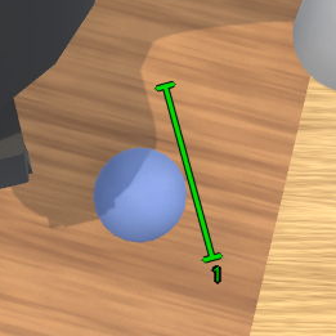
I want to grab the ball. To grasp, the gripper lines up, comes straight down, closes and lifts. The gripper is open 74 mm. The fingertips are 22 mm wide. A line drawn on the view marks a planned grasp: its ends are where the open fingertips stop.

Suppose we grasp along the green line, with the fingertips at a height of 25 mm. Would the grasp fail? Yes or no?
Yes
